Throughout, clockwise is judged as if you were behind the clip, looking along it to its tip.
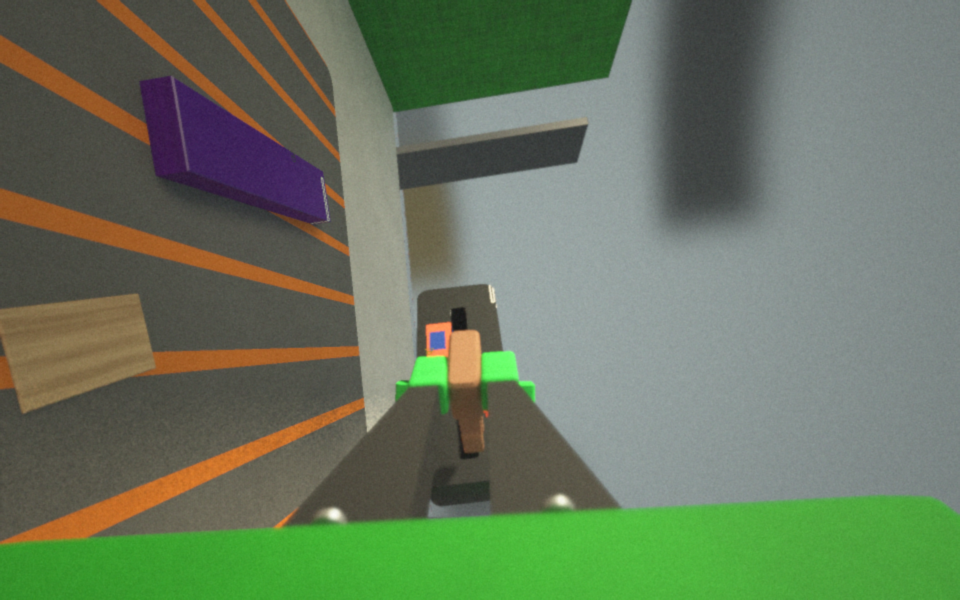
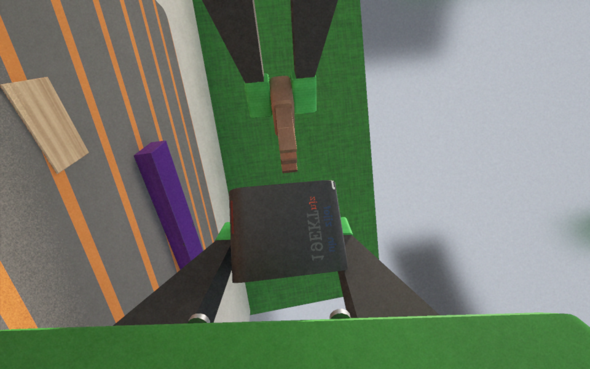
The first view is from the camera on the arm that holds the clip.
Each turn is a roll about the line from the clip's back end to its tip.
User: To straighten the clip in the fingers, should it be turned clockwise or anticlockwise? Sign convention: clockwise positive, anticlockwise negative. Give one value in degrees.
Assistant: 0.0
